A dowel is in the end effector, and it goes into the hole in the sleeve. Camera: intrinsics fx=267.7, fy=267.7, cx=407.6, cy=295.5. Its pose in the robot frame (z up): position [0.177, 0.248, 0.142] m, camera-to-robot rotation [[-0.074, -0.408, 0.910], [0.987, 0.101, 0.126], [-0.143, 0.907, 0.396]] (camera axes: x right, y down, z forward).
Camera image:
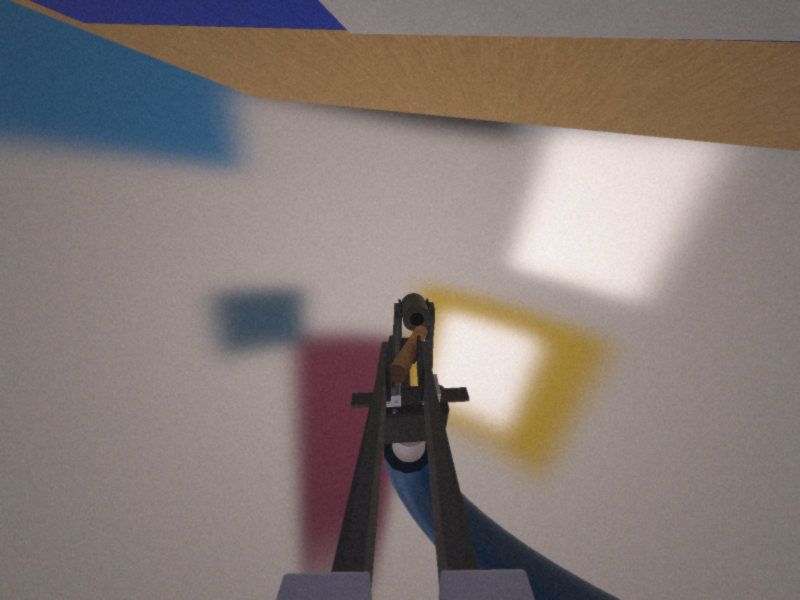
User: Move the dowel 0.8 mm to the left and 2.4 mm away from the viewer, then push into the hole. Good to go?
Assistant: Not yet. That move goes the wrong way. Swing the dowel's tail end 14 degrees to the right and 16 degrees away from the viewer, pivoting on its leading end. Move the dowel 0.8 mm to the left and 2.4 mm toward the viewer. Then push it straight in.

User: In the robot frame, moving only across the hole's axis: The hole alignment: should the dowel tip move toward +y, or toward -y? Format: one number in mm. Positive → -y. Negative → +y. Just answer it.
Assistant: 1.6

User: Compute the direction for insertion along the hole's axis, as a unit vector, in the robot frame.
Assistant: [1.00, 0.00, 0.04]

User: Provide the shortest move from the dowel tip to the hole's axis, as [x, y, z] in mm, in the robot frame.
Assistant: [0.1, -1.6, -2.0]

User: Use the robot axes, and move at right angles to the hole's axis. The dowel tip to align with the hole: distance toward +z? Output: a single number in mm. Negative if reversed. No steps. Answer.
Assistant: -2.0
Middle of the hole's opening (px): (416, 319)
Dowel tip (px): (420, 331)
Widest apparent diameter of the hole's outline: 15 px
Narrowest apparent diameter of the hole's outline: 13 px
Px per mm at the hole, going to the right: 1.4
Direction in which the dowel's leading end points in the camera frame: [0.21, -0.17, 0.96]
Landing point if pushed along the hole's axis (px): (418, 322)
